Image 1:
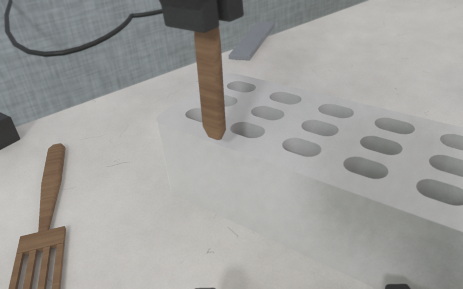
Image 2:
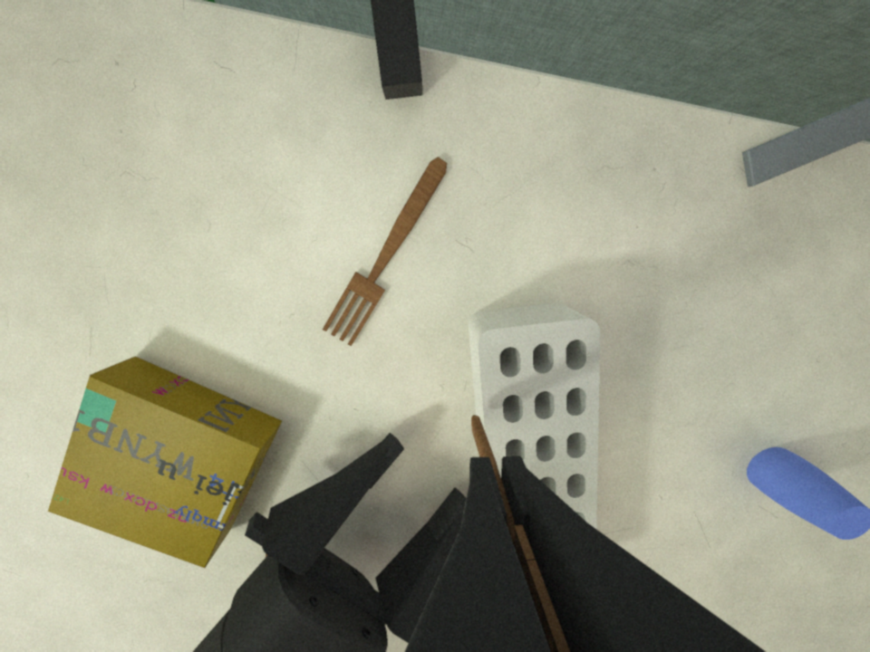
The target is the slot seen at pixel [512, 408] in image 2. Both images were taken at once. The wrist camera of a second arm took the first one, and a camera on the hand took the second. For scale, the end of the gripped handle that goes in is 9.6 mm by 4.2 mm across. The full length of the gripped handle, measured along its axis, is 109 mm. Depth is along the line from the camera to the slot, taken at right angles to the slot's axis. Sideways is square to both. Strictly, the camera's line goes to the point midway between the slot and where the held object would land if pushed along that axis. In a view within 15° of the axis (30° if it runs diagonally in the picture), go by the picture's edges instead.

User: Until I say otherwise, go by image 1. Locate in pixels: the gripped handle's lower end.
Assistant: [214, 137]
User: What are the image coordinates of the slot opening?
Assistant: [247, 129]
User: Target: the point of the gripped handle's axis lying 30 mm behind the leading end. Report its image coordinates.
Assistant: [208, 57]
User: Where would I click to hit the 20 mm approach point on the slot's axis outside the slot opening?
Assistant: [244, 84]
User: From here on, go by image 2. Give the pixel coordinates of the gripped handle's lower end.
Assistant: [474, 420]
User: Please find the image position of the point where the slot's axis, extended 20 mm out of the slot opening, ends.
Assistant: [523, 430]
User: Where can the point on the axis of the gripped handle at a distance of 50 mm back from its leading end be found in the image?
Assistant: [500, 497]
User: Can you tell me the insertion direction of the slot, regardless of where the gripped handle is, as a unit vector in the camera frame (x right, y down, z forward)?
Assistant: [-0.02, -0.27, 0.96]
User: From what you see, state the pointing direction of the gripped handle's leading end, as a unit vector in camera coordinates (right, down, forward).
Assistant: [-0.06, -0.27, 0.96]
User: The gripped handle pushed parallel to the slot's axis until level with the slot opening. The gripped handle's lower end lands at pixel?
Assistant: [472, 412]
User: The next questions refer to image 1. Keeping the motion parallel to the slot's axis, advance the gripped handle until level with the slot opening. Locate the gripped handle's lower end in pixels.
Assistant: [216, 154]
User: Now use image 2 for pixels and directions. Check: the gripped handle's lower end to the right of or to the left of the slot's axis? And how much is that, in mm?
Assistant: left, 19 mm
